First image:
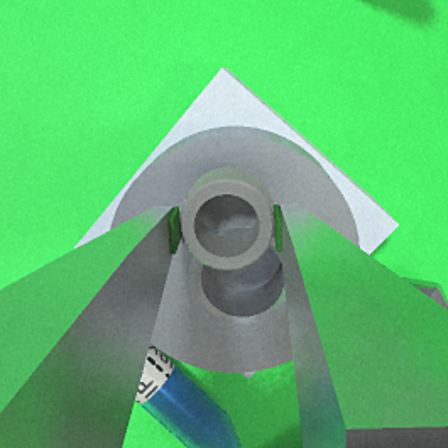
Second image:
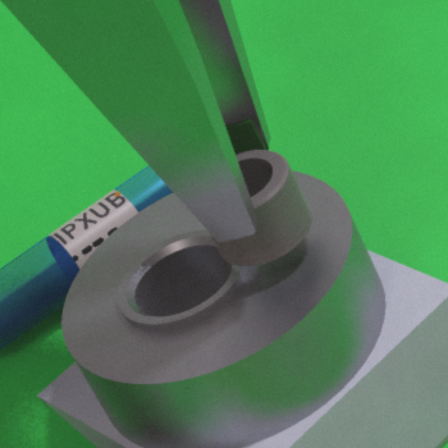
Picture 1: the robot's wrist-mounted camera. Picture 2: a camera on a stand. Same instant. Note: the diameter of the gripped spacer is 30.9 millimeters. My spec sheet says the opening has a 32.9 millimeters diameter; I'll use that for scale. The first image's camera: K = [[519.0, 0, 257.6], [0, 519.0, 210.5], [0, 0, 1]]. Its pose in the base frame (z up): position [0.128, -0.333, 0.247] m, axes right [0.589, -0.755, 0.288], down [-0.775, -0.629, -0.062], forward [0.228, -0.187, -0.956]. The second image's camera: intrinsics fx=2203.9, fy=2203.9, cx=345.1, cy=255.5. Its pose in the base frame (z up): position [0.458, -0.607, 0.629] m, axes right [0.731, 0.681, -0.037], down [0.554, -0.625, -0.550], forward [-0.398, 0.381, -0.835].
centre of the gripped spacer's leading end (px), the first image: (229, 209)
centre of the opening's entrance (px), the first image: (242, 280)
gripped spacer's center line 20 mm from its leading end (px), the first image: (226, 225)
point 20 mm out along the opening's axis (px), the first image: (242, 303)
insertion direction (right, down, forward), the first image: [-0.02, -0.27, 0.96]
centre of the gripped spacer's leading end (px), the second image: (265, 232)
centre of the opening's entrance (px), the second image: (180, 275)
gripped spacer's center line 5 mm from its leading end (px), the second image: (259, 220)
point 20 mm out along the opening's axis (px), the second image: (155, 228)
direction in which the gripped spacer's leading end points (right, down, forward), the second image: [0.34, 0.73, 0.59]
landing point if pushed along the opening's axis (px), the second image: (272, 246)
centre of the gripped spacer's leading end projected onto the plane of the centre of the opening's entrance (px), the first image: (229, 204)
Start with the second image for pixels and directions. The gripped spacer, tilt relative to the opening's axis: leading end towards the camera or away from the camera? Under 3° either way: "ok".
ok
